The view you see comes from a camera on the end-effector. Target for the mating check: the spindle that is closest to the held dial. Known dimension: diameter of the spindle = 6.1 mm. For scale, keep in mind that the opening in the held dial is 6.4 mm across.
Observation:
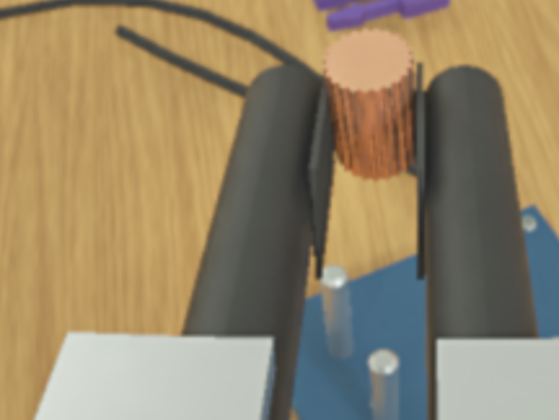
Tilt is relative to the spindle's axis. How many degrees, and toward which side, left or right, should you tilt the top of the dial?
3 degrees, right

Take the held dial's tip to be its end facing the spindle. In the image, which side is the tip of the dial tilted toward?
Right

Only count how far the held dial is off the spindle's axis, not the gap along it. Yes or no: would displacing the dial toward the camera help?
Yes

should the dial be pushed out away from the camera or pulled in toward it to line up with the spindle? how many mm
pulled in toward the camera, 3 mm

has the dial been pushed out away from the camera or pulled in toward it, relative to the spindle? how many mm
pushed out away from the camera, 3 mm
